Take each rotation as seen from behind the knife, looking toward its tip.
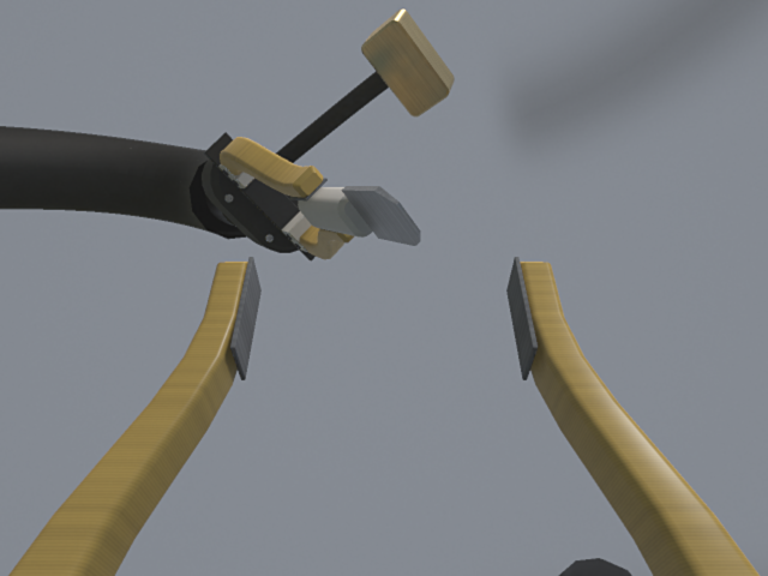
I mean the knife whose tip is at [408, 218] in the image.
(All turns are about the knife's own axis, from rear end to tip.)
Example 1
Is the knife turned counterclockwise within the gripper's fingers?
Yes
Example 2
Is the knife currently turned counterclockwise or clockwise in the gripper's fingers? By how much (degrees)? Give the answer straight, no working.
4° counterclockwise
